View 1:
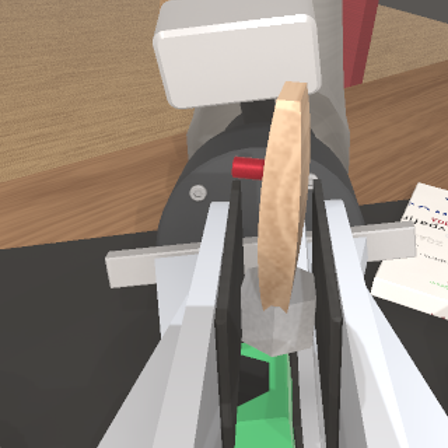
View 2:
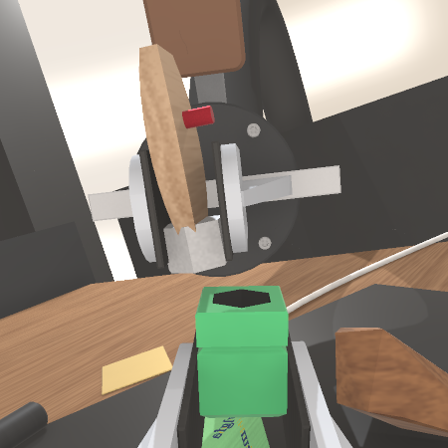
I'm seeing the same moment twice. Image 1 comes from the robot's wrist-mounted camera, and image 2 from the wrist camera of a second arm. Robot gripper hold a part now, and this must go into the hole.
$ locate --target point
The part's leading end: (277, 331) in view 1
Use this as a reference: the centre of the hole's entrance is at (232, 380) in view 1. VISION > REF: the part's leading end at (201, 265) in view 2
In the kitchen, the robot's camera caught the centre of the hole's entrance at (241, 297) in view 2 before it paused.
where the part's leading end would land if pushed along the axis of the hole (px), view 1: (282, 369)
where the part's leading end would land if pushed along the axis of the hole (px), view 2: (202, 300)
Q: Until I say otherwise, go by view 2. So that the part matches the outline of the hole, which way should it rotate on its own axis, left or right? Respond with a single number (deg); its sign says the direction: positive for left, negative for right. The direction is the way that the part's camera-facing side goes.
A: -8
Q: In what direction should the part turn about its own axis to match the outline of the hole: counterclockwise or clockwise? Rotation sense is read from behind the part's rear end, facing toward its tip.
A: counterclockwise
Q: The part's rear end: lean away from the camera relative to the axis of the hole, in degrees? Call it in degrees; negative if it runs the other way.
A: 1
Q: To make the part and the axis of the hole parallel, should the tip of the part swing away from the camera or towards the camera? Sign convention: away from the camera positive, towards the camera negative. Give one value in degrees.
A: 1
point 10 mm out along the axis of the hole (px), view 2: (240, 251)
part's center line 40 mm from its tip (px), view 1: (292, 93)
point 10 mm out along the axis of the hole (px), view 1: (224, 329)
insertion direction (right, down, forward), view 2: [0.02, 0.96, 0.29]
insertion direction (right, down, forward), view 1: [0.10, 0.93, 0.35]
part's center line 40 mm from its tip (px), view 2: (157, 54)
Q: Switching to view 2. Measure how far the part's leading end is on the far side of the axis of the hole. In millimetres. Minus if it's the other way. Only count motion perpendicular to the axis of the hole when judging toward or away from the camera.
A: -1.0
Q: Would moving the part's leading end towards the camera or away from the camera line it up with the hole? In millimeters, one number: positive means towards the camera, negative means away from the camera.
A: -1.0
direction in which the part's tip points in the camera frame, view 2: [0.18, 0.94, 0.28]
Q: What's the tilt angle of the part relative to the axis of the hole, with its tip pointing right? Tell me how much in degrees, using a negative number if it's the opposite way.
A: 9
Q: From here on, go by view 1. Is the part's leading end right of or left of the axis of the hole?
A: right
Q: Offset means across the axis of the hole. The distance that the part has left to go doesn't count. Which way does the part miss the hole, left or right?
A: right
